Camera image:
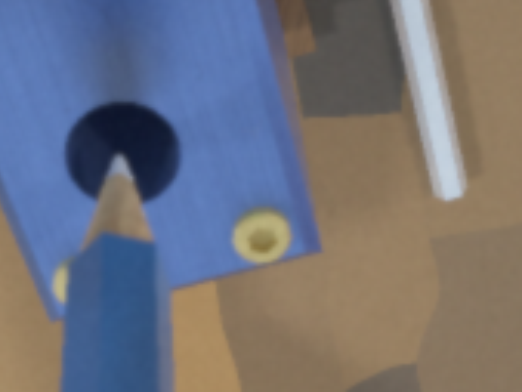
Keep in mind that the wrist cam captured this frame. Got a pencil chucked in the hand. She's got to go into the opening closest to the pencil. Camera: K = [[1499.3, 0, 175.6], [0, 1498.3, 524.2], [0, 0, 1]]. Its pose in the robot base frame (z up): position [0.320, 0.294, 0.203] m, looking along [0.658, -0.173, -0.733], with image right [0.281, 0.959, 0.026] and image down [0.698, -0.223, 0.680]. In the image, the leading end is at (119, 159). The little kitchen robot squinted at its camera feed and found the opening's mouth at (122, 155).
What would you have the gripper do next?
It's lined up and straight, so push it straight in.
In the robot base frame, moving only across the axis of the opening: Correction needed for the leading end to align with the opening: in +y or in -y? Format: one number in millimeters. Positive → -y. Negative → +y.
-0.5
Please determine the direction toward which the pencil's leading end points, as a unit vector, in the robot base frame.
[0.01, 0.00, -1.00]
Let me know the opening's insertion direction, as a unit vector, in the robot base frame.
[0.00, 0.00, -1.00]
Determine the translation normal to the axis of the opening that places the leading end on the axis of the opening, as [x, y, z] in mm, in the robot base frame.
[-0.3, 0.5, 0.0]
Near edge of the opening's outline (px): (123, 101)
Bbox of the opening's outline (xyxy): [64, 101, 181, 206]
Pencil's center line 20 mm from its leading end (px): (118, 268)
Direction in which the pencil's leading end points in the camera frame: [-0.03, -0.67, 0.74]
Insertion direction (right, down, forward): [-0.03, -0.68, 0.73]
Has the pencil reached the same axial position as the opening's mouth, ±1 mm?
Yes
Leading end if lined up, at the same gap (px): (122, 156)
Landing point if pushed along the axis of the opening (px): (119, 159)
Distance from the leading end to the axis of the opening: 0.5 mm
